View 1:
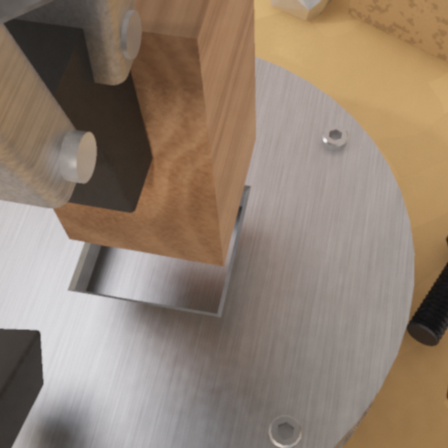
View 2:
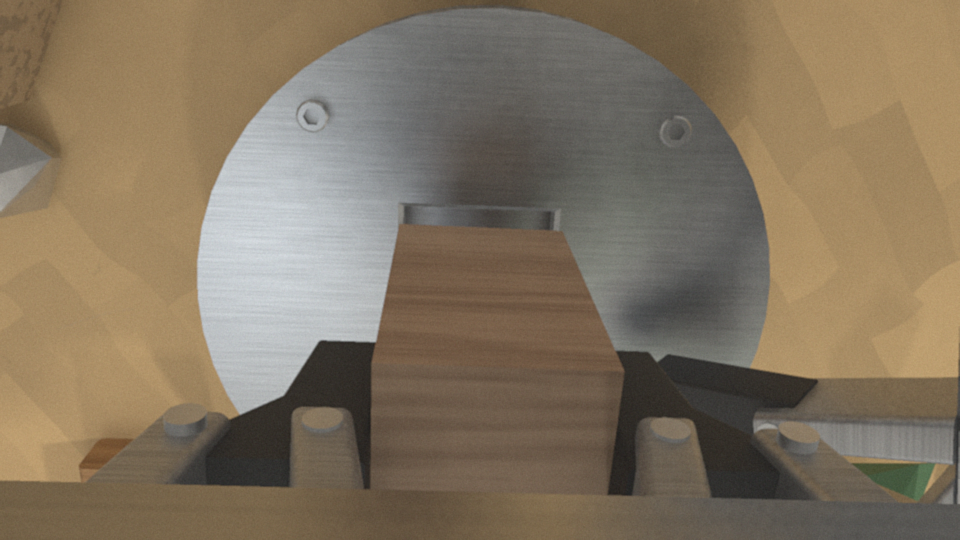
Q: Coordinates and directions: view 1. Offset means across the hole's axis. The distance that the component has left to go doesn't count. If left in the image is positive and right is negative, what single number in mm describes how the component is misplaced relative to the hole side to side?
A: -3.0 mm
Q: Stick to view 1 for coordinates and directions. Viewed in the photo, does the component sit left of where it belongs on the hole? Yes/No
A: No
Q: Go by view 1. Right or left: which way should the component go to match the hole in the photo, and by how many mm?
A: Left, 3.0 mm
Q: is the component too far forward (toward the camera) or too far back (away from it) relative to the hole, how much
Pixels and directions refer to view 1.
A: too far forward, 1.1 mm
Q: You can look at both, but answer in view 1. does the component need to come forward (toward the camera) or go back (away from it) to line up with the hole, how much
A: back, 1.1 mm
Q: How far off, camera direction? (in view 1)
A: 1.1 mm too close to the camera.
